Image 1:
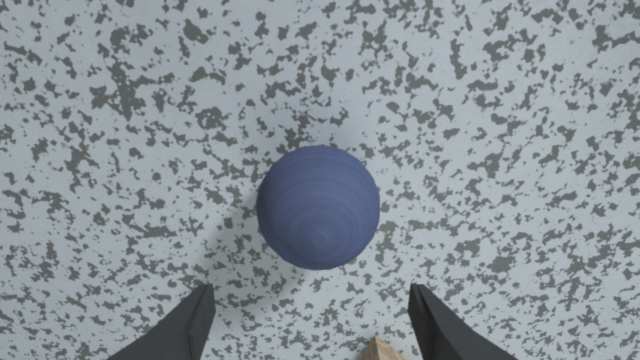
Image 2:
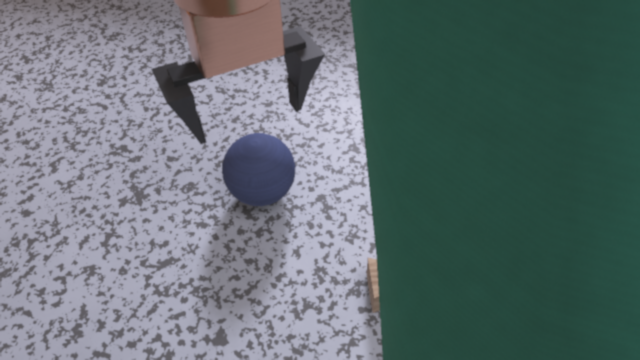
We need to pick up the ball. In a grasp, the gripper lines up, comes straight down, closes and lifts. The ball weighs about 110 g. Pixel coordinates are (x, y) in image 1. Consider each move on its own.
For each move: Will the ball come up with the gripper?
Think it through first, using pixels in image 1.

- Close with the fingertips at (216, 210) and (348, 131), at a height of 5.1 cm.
Way in: clear.
The fingers overlap it by 0.7 cm from their tips.
They meet a corner or a slope.
That's too steep for friction to hold.
Answer: No

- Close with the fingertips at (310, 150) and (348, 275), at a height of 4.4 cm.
Way in: clear.
The fingers overlap it by 2.7 cm from their tips.
Width at the pads: 6.7 cm
Once gripped, the pads press on it about 10° from head-on.
Weight: about 110 g
Center of mass: (318, 206), 0.6 cm horizontally from the middle of where it's gripped
The pads can hold that.
Answer: Yes
